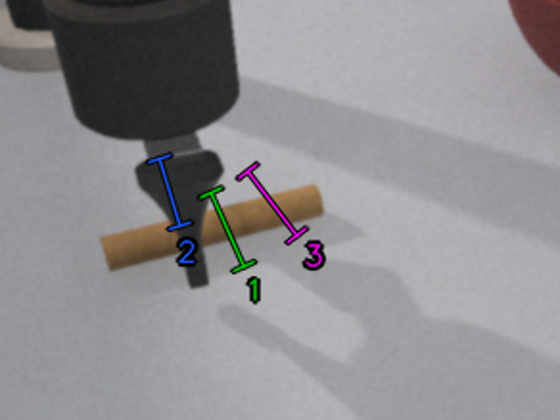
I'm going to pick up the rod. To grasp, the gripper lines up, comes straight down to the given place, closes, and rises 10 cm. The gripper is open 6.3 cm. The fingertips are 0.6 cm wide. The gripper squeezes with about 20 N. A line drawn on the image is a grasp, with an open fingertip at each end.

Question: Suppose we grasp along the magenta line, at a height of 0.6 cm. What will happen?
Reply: It's held firmly, and lifts cleanly.
